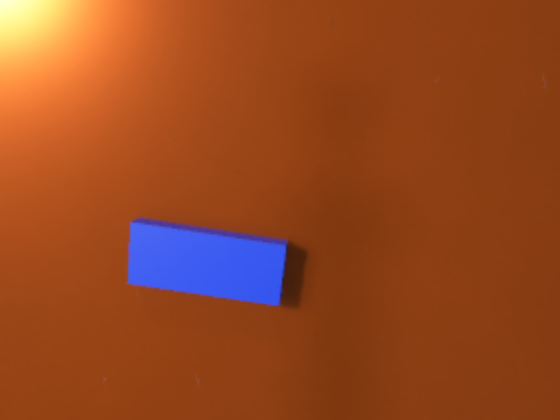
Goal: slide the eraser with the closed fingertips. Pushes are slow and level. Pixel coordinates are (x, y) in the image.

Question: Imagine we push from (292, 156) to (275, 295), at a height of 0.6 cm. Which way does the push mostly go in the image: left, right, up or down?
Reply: down

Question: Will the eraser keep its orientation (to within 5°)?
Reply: No.
